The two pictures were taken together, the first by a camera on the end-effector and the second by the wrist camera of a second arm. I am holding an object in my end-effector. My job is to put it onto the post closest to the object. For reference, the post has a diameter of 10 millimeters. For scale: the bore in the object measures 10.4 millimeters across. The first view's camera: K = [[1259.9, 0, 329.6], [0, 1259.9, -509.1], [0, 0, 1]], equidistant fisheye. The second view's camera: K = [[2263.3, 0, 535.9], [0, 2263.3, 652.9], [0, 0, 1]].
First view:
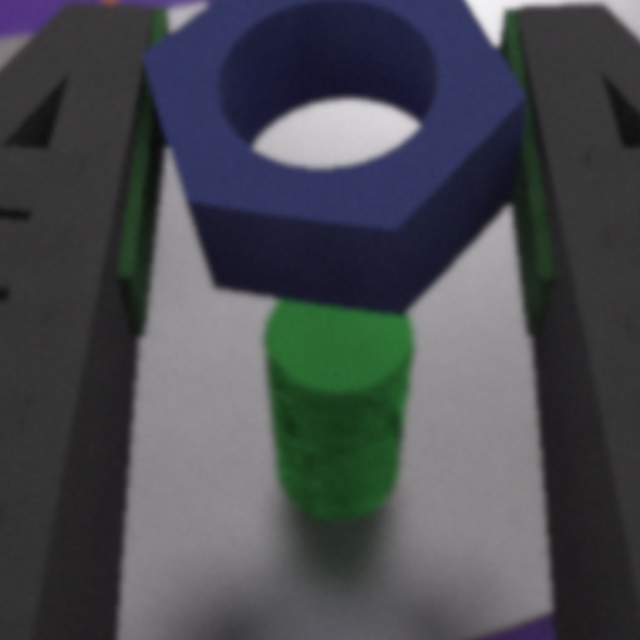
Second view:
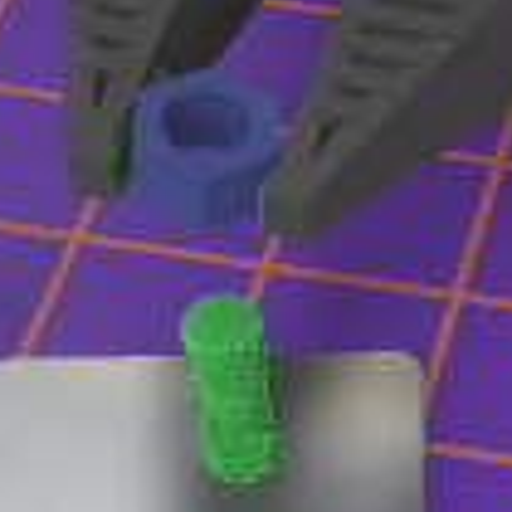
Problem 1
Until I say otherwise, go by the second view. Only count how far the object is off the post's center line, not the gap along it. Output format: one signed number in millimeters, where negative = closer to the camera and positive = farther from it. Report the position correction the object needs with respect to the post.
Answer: -1.9

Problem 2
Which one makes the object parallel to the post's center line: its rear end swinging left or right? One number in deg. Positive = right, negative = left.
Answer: -5

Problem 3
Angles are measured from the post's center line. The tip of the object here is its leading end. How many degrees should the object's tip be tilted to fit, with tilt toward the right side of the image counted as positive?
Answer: 5°

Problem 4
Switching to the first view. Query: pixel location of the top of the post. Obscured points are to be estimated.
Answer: [339, 332]

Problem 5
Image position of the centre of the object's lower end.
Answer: [342, 177]

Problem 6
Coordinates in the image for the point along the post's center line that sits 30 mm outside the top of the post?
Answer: [342, 43]

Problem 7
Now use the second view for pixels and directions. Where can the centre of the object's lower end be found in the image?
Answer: [207, 178]

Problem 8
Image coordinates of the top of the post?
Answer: [221, 321]

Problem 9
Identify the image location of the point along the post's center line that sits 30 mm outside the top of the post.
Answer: [192, 133]

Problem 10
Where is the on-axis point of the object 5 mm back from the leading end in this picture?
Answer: [206, 145]

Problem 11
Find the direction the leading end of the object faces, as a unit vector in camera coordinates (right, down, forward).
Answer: [-0.10, 0.57, 0.82]

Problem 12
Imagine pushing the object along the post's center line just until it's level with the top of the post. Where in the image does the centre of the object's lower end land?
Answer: [227, 309]

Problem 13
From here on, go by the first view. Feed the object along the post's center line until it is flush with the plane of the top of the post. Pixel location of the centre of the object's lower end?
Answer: [339, 360]
